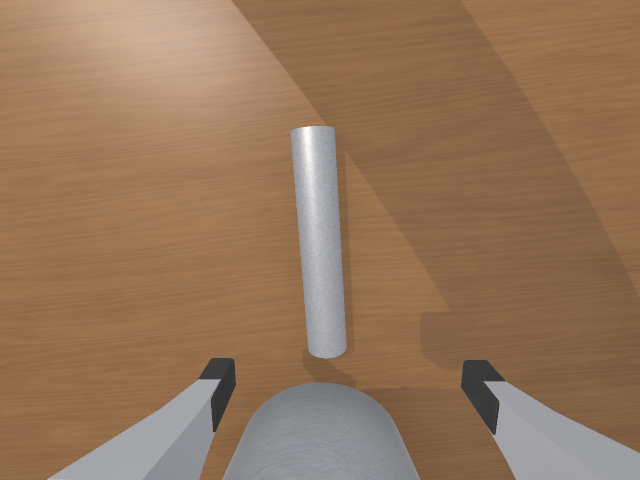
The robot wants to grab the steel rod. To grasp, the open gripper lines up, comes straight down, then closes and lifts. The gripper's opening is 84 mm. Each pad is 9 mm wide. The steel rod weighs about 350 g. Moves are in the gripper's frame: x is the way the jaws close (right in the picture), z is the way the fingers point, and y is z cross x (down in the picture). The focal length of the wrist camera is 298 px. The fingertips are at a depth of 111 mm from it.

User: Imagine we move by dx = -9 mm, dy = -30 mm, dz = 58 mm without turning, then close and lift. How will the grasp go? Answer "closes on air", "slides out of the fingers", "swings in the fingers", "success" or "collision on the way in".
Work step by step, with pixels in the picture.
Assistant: Open fingertips: (247, 256) and (401, 257)
Their height above the table: 10 mm
Way in: clear.
The fingers overlap it by 12 mm from their tips.
Width at the pads: 22 mm
Once gripped, the pads press on it head-on.
Weight: about 350 g
Center of mass: (320, 246), 6 mm horizontally from the middle of where it's gripped
The pads can hold that.
Answer: success

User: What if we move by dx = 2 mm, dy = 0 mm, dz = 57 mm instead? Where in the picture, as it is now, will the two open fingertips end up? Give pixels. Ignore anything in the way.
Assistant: (269, 308) and (419, 309)
